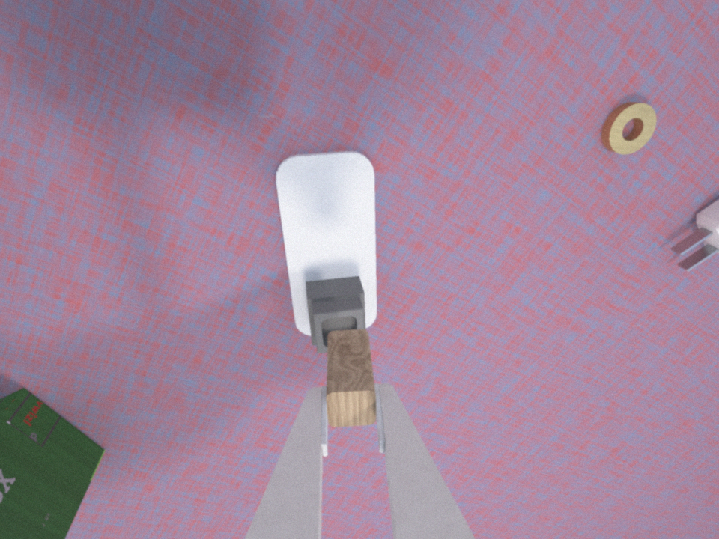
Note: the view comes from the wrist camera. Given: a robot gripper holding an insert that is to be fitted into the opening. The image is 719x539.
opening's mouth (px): (339, 332)
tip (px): (348, 346)
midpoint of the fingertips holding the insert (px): (350, 390)
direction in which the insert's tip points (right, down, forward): [-0.05, -0.48, 0.88]
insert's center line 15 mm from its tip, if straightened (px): (355, 377)
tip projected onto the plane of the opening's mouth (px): (338, 296)
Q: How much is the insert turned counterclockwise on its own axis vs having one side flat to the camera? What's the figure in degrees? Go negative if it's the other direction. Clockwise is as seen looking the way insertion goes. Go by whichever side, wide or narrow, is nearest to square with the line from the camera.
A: 0
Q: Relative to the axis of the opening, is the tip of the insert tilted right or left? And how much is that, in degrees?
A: 6° right
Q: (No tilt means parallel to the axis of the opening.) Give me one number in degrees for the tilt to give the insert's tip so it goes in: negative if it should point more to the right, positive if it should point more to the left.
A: +6°
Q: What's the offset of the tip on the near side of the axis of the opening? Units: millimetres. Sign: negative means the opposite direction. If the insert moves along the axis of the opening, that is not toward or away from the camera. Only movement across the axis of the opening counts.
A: 17.8
